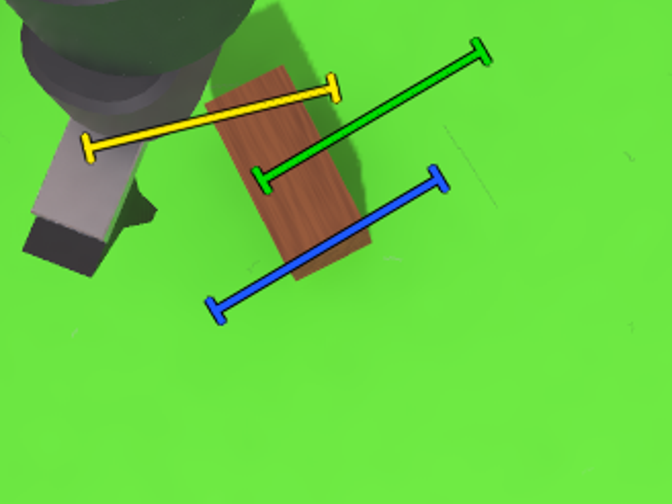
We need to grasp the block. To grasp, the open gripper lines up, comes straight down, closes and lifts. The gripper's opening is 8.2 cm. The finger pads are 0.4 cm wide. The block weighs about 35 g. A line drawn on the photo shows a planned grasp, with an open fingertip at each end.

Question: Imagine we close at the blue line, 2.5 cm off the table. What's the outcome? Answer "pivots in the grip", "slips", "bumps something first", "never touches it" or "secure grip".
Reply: secure grip
